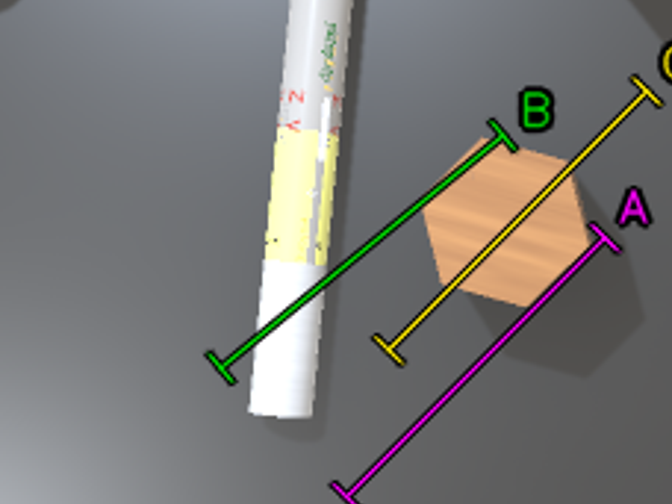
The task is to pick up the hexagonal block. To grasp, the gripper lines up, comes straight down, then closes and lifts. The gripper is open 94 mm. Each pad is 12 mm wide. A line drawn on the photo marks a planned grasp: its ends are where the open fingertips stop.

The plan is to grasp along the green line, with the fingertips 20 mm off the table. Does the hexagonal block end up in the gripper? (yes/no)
no
